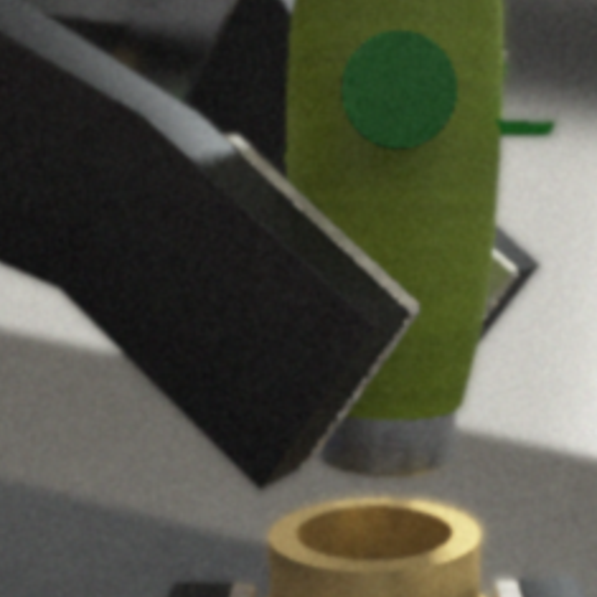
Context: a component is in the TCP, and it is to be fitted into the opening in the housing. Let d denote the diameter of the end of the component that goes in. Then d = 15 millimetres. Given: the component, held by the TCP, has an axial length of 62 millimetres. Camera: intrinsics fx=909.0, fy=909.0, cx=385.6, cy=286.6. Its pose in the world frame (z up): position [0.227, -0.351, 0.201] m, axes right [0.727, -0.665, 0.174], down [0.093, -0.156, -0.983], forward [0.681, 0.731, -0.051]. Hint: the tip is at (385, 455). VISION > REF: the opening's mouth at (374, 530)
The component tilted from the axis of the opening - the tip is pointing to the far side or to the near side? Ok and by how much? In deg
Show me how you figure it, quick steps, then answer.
If it were straight, the component would be seen about 75° from end-on
It's seen about 72° from end-on
Its tail end leans 75 - 72 = 3° to the near side, so its tip points to the far side
So: 3 degrees to the far side
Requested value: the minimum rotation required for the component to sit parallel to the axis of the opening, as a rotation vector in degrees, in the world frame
[-3, 0, -1]
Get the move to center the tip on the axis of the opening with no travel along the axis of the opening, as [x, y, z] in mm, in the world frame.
[-2.2, -0.6, -0.3]
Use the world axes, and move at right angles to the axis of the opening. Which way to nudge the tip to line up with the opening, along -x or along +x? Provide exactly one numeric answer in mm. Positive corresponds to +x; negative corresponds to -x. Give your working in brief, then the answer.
Move right ≈ -1.3 mm, along [0.73, -0.66, 0.18]
Move to the far side ≈ -1.9 mm, along [0.66, 0.75, 0.02]
x: -1.3 × 0.73 + -1.9 × 0.66 = -2.2 mm
So: -2.2
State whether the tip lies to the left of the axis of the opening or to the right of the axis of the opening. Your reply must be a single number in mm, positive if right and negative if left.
1.3
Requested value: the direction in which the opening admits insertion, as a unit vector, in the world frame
[0.15, -0.10, -0.98]
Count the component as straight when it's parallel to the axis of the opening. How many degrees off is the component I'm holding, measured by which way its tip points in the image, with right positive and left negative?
-2°
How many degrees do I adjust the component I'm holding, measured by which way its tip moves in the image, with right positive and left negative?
2°
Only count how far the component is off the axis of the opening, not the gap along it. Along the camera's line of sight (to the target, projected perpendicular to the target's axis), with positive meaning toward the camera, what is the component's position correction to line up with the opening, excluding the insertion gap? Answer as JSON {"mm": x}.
{"mm": 1.9}
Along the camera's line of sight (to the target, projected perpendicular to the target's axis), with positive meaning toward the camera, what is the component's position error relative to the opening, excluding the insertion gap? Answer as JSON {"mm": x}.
{"mm": -1.9}
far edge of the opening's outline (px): (374, 505)
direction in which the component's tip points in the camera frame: [-0.03, 0.99, 0.12]
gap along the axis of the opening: 7.5 mm
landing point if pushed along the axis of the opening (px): (386, 524)
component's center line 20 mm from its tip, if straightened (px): (384, 268)
